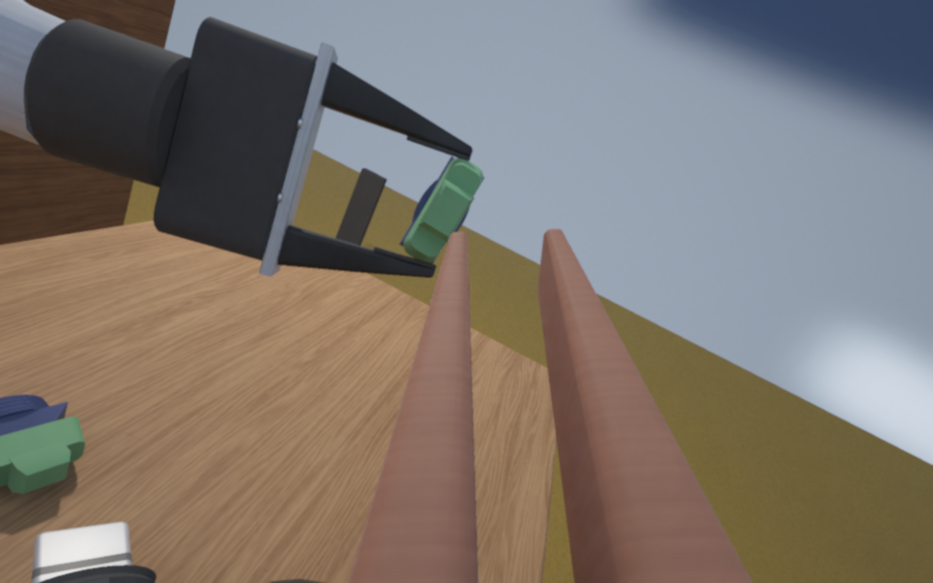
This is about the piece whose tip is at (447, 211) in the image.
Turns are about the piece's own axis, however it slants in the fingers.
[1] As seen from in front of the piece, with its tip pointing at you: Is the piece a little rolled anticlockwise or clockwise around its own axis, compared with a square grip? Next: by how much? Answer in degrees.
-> clockwise, 14°
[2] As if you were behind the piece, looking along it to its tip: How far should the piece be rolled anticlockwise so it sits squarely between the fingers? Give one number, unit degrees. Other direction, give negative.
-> -14
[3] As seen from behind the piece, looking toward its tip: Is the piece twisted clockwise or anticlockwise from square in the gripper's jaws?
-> anticlockwise
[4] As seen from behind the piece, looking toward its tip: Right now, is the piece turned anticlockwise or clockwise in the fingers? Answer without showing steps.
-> anticlockwise
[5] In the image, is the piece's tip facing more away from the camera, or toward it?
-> toward
